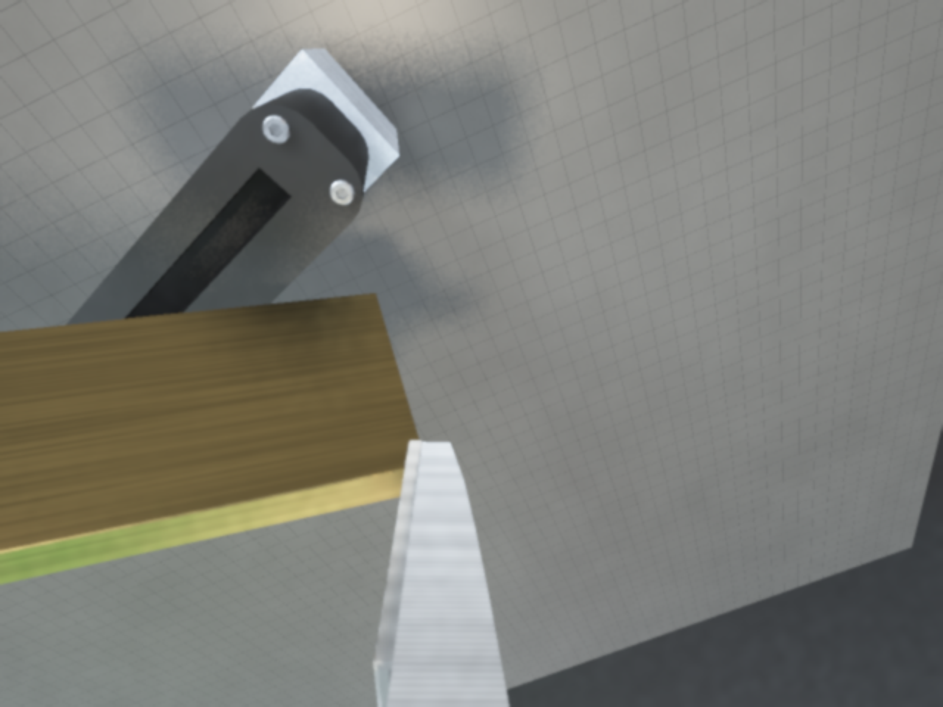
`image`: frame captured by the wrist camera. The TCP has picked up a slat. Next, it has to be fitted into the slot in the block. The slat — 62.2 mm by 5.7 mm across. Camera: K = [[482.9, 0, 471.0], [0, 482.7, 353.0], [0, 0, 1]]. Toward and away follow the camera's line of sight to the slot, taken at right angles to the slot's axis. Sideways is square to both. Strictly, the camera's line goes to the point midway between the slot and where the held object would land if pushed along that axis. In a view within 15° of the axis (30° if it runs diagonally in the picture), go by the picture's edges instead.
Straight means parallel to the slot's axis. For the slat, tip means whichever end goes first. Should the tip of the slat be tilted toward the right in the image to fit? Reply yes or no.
yes
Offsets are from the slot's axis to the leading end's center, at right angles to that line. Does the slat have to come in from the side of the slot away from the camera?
No
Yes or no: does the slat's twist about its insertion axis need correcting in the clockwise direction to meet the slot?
No
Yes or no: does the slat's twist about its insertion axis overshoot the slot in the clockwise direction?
Yes
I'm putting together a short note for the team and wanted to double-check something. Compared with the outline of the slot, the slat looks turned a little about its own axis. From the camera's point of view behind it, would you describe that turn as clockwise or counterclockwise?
Clockwise
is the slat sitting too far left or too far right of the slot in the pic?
too far right
